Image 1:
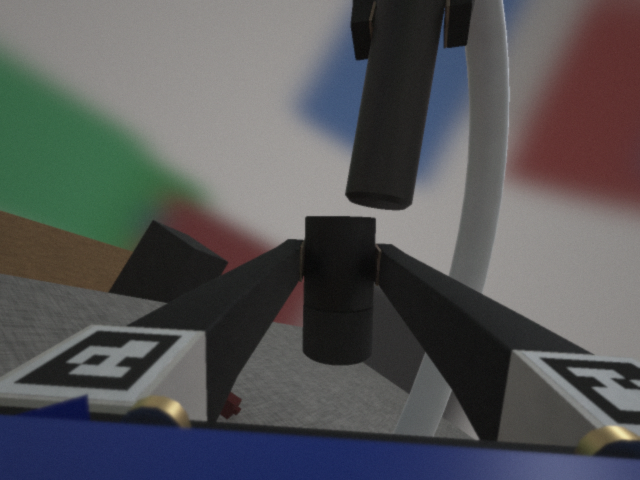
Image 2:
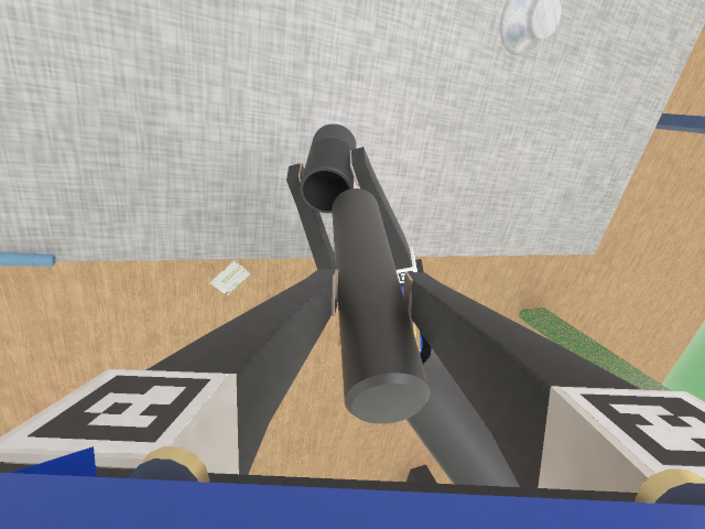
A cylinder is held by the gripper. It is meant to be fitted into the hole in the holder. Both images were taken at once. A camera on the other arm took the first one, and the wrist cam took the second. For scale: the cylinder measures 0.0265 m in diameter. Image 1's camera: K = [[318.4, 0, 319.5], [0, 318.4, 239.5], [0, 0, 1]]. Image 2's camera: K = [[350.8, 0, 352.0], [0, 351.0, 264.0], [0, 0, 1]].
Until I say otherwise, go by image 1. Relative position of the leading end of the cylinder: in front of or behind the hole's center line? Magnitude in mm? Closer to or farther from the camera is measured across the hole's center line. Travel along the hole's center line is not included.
10 mm in front
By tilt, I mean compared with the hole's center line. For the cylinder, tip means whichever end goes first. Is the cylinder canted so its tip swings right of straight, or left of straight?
Left
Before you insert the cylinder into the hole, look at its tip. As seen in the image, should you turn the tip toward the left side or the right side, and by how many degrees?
The right side, 7.9 degrees
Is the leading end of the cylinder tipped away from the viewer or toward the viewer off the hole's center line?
Toward
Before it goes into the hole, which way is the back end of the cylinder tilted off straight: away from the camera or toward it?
The back end is tilted 4.4° away from the camera.
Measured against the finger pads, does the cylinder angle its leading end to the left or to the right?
Left
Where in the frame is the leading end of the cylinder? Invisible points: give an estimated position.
(377, 204)
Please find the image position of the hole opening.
(340, 217)
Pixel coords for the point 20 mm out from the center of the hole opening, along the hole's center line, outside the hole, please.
(341, 170)
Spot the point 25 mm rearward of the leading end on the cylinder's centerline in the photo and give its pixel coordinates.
(387, 142)
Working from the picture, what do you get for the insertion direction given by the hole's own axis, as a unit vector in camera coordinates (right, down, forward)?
[-0.02, 1.00, 0.04]
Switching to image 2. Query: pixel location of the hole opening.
(326, 191)
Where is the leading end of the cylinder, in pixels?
(354, 208)
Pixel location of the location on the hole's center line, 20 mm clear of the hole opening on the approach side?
(322, 212)
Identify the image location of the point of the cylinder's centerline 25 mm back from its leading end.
(358, 231)
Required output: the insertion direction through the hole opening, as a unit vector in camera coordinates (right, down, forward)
[0.04, -0.69, 0.72]
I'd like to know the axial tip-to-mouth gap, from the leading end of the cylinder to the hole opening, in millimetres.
5
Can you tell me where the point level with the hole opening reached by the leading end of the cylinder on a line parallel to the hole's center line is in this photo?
(355, 203)
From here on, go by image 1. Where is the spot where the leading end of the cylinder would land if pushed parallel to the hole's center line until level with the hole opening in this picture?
(376, 217)
